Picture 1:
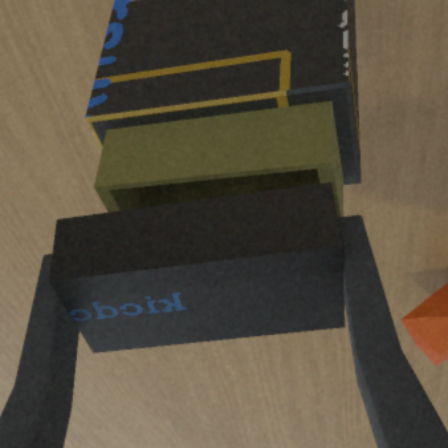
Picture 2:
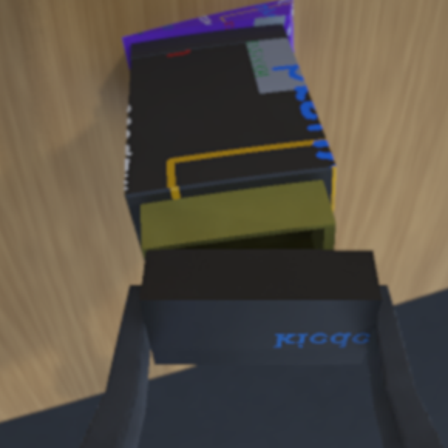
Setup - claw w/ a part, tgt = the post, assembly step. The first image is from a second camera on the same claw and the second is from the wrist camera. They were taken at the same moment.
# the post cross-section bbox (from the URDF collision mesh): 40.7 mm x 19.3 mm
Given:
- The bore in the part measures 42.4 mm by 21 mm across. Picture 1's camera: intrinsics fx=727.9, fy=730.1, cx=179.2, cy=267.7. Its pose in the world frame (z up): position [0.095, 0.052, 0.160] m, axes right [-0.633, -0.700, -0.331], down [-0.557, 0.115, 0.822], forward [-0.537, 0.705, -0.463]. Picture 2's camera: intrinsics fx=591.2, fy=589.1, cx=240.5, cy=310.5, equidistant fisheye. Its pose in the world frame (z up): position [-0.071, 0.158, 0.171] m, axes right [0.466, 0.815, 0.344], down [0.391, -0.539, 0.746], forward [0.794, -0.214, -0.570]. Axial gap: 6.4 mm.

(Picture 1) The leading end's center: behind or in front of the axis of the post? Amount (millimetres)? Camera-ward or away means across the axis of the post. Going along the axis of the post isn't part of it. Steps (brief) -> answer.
Picture 1: leading end at (202, 243), post at (220, 211)
Picture 2: leading end at (258, 285), post at (242, 265)
Let g be the gap along the axis, d the offset away from picture 1's camera, and s the offset to the right in picture 1
s ≈ -2.5 mm
In picture 1 it looks 5.8 mm out along the axis: 0.79 g + 0.61 d + 0.01 s = 5.8
In picture 2 it looks 4.6 mm out along the axis: 0.76 g - 0.61 d - 0.21 s = 4.6
Solving: g = 6.4 mm, d = 1.3 mm
Answer: Behind, 1.3 mm
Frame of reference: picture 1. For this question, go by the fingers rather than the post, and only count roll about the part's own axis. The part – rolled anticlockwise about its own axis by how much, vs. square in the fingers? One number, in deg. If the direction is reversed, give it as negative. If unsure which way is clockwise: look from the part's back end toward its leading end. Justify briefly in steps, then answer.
Across its leading end, its midline runs from (78, 258) to (333, 227)
Square in the fingers, that would run from (78, 258) to (333, 227)
So it's rolled about 0°
Answer: 0
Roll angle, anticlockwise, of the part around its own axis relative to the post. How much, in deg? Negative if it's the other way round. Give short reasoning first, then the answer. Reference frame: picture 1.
Across its leading end, its midline runs from (78, 258) to (333, 227)
Matched to the post, that would run from (82, 264) to (333, 220)
So it's rolled about 4° clockwise
Answer: -4
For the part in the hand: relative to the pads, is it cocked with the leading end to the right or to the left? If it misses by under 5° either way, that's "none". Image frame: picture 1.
none
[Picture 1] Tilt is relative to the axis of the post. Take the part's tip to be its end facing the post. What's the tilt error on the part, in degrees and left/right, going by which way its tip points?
6° left
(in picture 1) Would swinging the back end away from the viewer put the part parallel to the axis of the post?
Yes
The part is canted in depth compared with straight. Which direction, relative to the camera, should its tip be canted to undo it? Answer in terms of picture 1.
Toward the camera
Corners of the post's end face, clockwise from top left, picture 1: (93, 187), (331, 162), (344, 234), (130, 250)
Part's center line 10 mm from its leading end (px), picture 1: (203, 291)
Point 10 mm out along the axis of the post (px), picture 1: (215, 258)
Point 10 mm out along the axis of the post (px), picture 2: (248, 301)
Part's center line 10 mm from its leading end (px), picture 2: (259, 324)
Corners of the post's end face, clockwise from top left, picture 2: (141, 249), (336, 222), (332, 280), (158, 304)
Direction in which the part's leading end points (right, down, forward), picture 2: [0.00, -0.81, 0.58]
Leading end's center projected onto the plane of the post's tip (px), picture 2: (254, 262)
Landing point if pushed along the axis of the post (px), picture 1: (206, 214)
